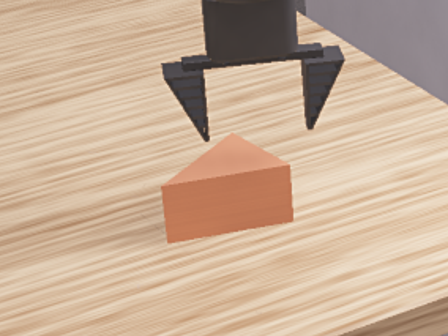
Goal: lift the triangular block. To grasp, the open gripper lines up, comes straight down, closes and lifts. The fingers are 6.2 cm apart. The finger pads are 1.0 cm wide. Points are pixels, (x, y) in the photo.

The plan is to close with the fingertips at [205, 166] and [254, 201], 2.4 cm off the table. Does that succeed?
Yes.
